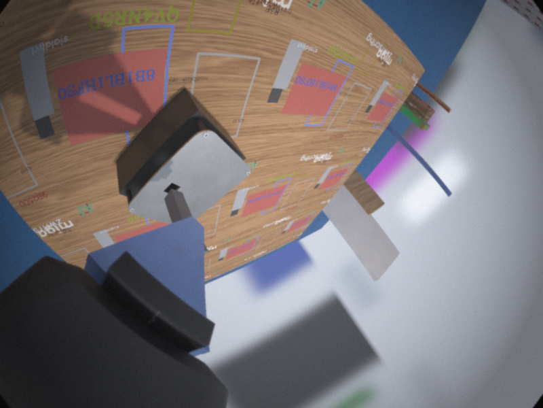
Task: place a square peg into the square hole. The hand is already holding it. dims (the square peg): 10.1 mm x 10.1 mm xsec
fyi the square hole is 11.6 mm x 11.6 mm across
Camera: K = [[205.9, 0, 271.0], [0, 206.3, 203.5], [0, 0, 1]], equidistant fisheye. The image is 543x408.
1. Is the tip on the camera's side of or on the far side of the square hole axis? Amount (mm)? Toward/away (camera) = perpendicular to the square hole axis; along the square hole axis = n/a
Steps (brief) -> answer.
Tip at (173, 195), square hole at (172, 189)
Gap along the axis ≈ 23.3 mm
Pushed straight in, it lands at (165, 173)
Its miss has a component of 16.9 px towards the camera
Scale that way ≈ 0.81 px/mm
Offset = 16.9 / 0.81 = 20.9 mm
So: camera's side, 20.9 mm
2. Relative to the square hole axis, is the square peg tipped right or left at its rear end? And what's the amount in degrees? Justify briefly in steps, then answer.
Tip at (173, 195)
20 mm back along its center line: (180, 216)
If it were straight, that would be at (181, 217)
The difference has a component of 0.3 px left
At about 1.47 px/mm, that's 0.3 / 1.47 = 0.2 mm
Its rear end leans asin(0.2 / 20) = 1° that way, so its tip points right
So: left, 1°
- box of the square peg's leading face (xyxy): [164, 188, 182, 201]
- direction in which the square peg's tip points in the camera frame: [-0.53, -0.71, 0.46]
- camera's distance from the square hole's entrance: 18.4 cm
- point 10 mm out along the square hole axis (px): (175, 197)
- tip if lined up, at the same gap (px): (180, 210)
